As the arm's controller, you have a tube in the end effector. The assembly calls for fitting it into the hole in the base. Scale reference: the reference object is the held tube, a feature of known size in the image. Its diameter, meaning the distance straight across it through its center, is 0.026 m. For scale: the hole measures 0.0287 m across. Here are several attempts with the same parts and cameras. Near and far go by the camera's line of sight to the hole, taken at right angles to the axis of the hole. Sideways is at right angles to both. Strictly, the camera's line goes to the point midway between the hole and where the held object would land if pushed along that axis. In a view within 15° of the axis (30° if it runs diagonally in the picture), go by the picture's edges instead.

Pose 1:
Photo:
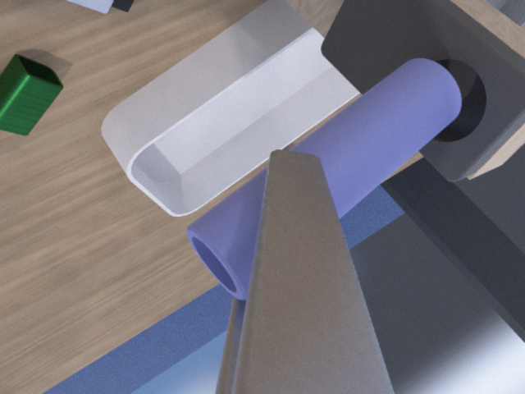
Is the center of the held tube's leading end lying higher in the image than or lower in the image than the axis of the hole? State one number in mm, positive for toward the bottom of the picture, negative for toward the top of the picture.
-4.3

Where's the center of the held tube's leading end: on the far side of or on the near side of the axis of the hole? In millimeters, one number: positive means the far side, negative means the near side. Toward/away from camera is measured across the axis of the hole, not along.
2.8

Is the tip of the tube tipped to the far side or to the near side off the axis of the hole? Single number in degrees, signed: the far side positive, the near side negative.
-13
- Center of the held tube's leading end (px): x=427, y=92
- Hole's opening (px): x=445, y=101
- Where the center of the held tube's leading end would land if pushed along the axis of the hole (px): x=436, y=91
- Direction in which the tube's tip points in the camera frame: [0.74, -0.58, 0.34]

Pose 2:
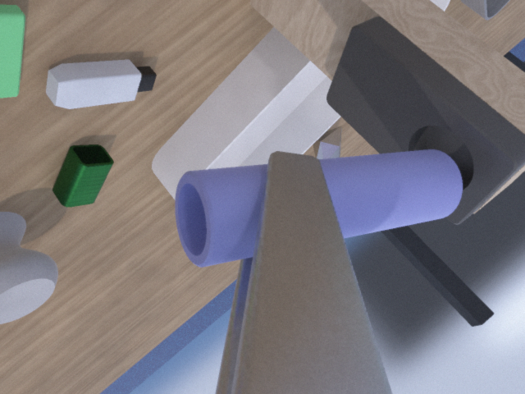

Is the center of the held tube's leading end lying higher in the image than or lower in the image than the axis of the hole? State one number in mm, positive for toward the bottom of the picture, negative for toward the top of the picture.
5.8

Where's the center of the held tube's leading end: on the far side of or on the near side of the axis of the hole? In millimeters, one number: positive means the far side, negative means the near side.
-1.2

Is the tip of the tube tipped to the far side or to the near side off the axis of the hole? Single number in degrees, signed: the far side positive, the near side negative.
10
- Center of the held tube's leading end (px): x=431, y=184
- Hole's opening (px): x=439, y=160
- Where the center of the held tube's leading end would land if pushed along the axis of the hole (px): x=450, y=170
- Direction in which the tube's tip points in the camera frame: [0.86, -0.11, 0.50]

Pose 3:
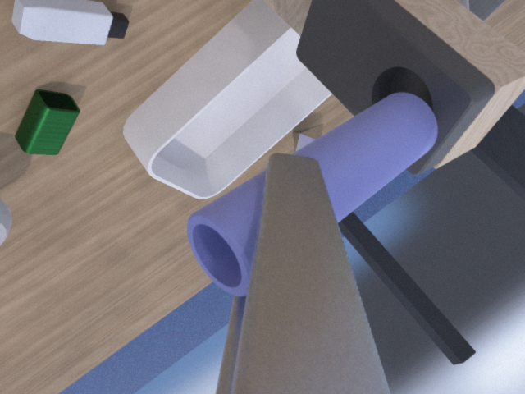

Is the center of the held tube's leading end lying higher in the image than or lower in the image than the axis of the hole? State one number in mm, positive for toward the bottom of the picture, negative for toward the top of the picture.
8.0

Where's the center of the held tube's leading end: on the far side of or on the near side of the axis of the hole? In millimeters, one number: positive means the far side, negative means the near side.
0.0

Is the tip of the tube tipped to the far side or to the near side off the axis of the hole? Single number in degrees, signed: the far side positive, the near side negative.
6
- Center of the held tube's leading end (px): x=405, y=125
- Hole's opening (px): x=400, y=104
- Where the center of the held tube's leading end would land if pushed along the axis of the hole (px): x=408, y=123
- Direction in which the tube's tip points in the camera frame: [0.70, -0.45, 0.56]

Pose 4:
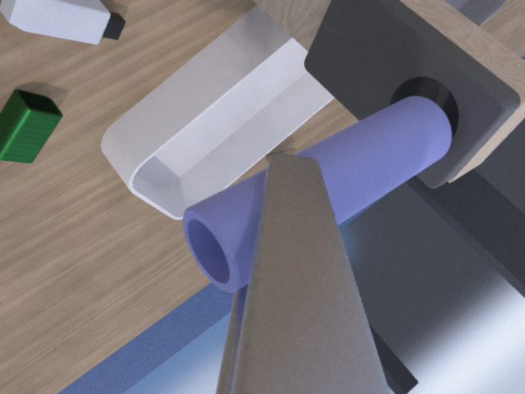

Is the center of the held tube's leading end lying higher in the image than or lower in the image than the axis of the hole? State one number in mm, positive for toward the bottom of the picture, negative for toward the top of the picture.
4.7

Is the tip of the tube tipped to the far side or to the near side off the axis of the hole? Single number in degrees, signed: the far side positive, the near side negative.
-7
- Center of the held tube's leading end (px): x=419, y=130
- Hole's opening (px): x=421, y=115
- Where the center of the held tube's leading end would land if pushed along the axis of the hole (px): x=426, y=127
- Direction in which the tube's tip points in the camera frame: [0.76, -0.41, 0.50]

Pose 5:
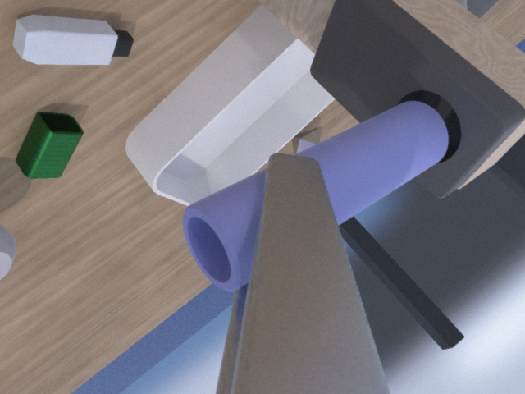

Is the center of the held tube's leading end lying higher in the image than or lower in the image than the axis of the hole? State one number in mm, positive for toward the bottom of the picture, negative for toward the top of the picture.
0.5

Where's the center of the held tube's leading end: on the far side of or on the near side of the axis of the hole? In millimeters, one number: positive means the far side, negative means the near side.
2.8

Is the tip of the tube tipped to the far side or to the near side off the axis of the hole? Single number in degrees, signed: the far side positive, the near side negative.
2
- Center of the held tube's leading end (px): x=416, y=134
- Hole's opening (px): x=425, y=128
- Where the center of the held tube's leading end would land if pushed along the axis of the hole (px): x=420, y=132
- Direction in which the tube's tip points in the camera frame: [0.76, -0.39, 0.53]

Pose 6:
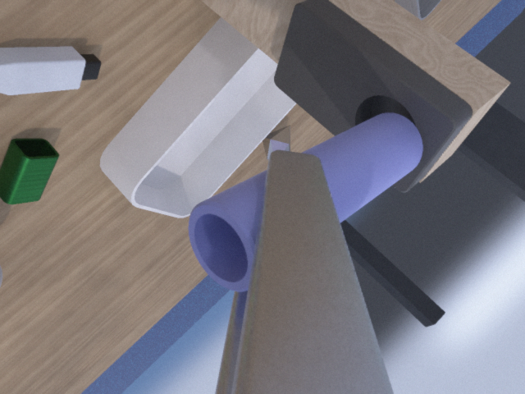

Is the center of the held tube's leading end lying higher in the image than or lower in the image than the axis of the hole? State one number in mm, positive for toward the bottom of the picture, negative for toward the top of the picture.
6.5

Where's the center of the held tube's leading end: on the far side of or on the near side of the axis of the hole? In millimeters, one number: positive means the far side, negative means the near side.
-0.3

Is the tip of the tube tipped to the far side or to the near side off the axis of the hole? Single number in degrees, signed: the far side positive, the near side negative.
11
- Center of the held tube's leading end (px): x=391, y=144
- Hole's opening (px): x=384, y=129
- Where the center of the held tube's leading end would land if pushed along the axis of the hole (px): x=394, y=142
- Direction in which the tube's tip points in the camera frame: [0.65, -0.36, 0.67]

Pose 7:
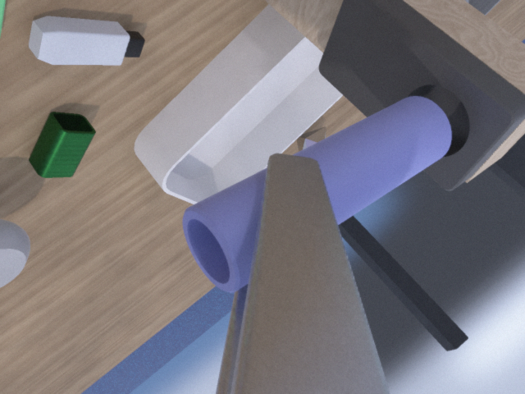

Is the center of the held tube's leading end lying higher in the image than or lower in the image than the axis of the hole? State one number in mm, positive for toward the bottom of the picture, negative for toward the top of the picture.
0.0

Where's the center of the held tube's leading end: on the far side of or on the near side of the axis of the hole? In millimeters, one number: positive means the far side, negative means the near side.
0.0

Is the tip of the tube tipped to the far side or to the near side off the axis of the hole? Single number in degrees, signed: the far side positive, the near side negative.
0
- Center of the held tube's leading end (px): x=419, y=130
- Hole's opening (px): x=433, y=121
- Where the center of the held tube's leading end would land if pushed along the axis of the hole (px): x=433, y=121
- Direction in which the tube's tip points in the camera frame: [0.76, -0.41, 0.50]

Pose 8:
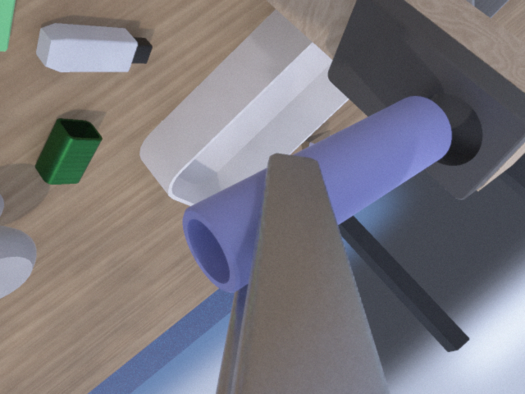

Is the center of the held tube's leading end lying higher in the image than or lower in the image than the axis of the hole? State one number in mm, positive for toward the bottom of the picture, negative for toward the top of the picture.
-5.1

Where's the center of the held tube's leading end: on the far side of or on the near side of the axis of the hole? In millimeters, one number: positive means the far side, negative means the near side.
1.8

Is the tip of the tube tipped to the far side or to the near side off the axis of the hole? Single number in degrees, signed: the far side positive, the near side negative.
0
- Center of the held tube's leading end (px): x=419, y=130
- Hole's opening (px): x=445, y=130
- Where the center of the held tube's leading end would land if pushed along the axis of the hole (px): x=435, y=121
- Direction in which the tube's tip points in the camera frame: [0.76, -0.41, 0.50]
